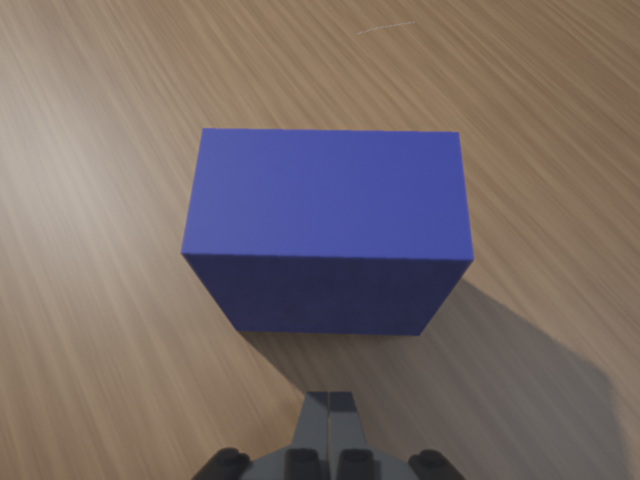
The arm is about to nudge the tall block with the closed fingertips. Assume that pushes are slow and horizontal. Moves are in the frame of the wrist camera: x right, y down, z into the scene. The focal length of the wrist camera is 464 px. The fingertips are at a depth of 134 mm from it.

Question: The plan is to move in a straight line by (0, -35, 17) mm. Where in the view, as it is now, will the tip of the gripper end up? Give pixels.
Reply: (328, 297)

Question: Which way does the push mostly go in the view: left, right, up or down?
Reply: up

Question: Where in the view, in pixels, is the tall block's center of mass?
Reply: (328, 248)

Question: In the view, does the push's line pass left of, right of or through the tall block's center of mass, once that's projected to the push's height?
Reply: Through it

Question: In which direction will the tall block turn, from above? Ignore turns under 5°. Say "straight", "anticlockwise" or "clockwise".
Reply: straight
